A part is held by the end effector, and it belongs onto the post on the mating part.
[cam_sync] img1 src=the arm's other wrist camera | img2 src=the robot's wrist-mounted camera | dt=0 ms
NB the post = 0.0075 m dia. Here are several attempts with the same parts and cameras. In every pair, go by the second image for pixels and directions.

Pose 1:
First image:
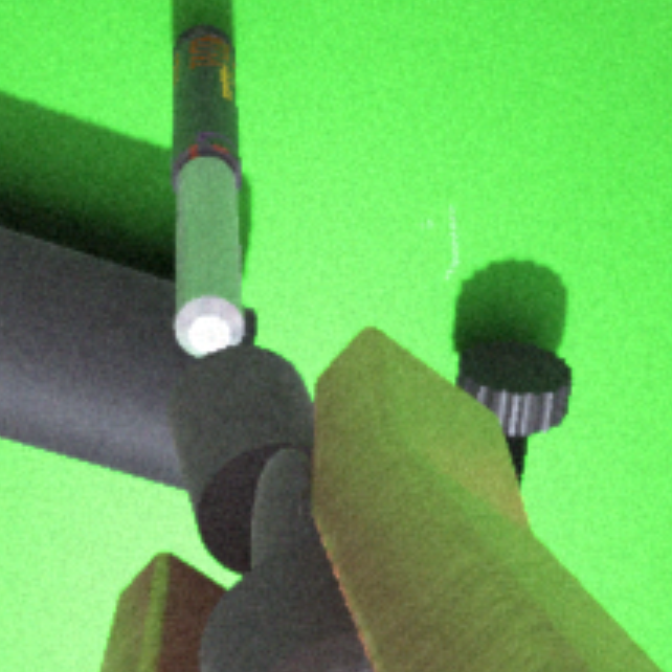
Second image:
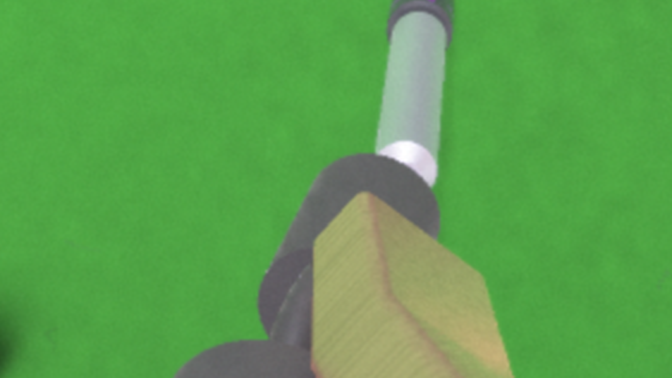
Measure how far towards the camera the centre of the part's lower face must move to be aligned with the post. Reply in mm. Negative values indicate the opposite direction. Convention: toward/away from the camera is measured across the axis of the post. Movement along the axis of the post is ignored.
-1.7
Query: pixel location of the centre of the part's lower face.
[373, 213]
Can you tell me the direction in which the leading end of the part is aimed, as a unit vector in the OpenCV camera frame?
[0.22, -0.56, 0.80]

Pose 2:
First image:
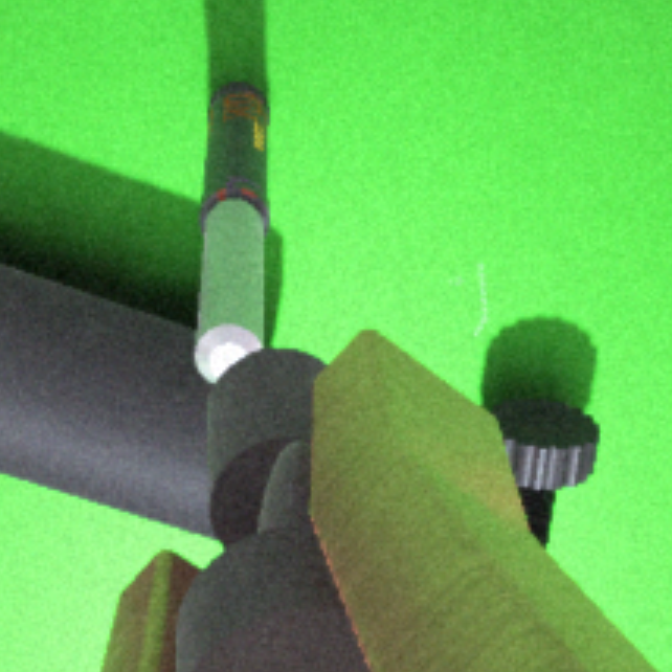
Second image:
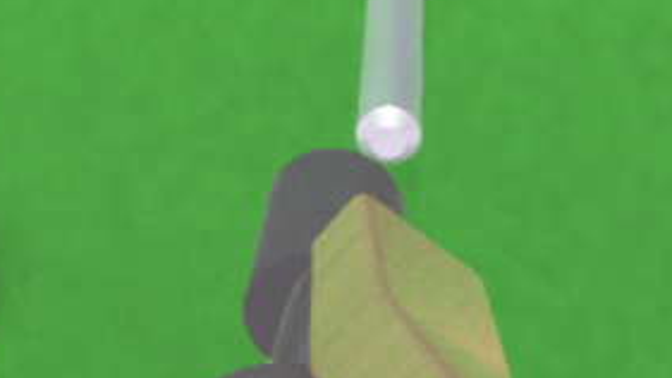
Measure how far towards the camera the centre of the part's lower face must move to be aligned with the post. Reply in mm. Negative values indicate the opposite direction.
0.8
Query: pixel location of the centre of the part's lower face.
[335, 206]
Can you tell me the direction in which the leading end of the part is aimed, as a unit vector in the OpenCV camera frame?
[0.08, -0.61, 0.78]

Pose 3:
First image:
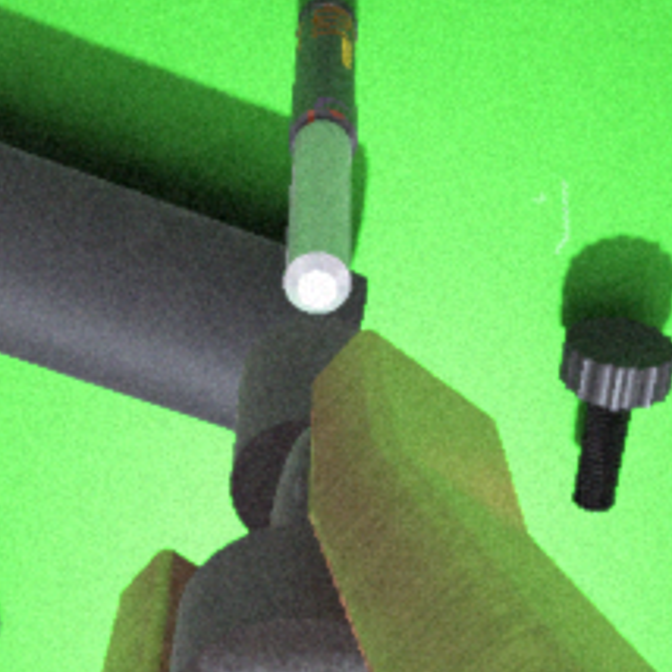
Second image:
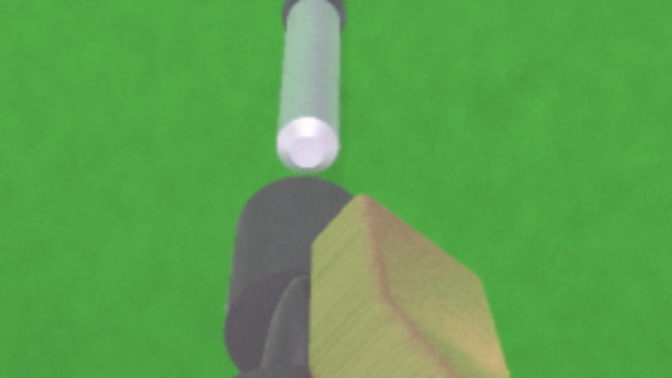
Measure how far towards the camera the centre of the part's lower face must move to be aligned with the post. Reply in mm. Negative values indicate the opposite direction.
0.0
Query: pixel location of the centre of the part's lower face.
[303, 235]
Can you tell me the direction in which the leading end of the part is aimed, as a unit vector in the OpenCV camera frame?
[0.00, -0.56, 0.83]

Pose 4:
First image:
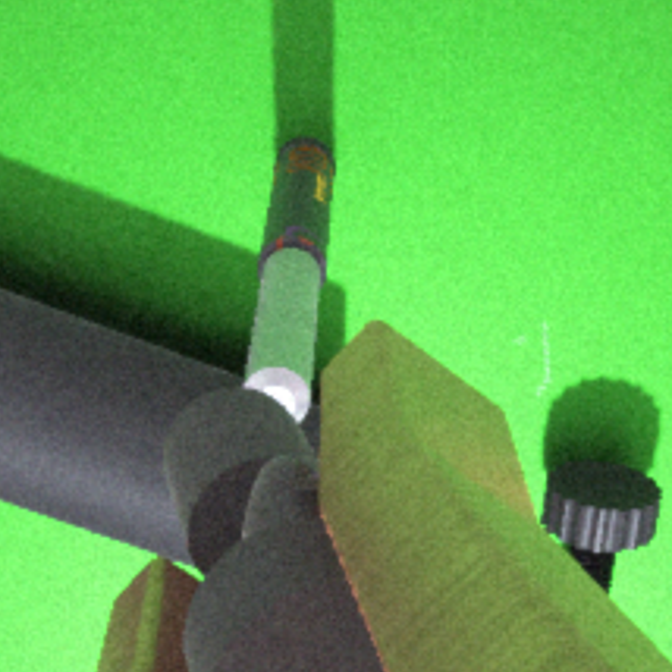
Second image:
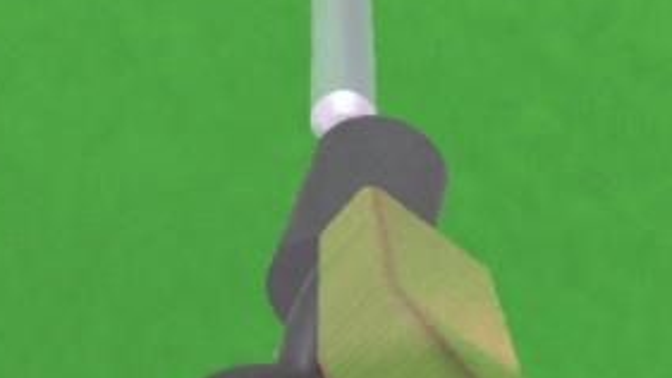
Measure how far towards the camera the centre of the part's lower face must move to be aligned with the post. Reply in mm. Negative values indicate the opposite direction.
-0.9
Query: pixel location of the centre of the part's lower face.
[380, 172]
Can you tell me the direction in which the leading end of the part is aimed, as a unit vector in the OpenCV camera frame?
[0.21, -0.68, 0.70]
